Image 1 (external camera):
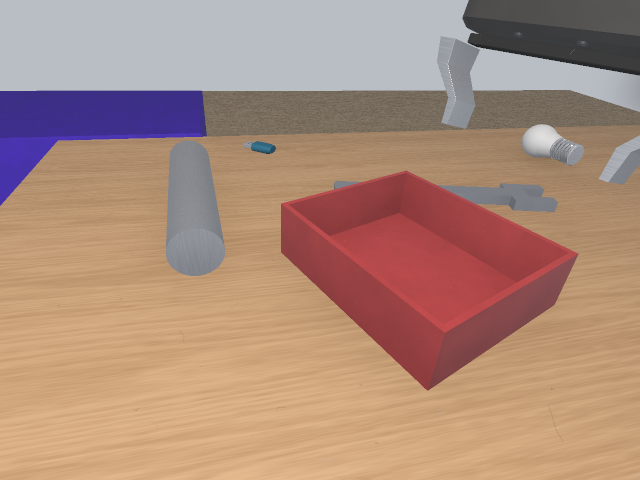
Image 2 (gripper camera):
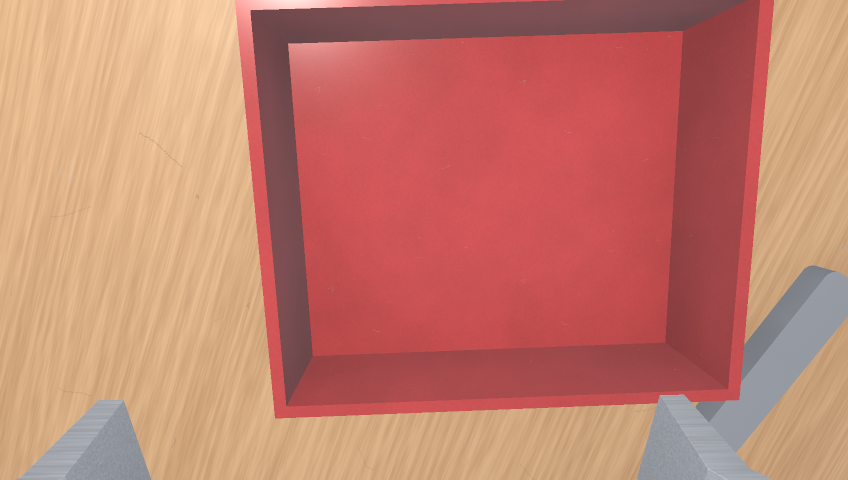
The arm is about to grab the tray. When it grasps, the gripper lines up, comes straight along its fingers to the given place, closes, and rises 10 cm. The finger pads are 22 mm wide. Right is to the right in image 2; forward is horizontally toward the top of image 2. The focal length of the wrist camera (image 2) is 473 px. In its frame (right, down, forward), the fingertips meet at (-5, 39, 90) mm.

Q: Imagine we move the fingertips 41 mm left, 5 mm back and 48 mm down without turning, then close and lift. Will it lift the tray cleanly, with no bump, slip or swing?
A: No.

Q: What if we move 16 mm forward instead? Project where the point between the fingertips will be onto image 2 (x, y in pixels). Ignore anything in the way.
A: (394, 363)

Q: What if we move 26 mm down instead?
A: (400, 379)

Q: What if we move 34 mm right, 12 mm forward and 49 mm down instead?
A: (518, 303)

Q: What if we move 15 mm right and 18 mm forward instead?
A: (473, 352)

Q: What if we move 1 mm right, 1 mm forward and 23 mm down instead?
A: (403, 380)

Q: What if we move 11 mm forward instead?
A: (395, 390)

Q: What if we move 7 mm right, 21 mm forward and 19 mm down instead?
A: (431, 305)
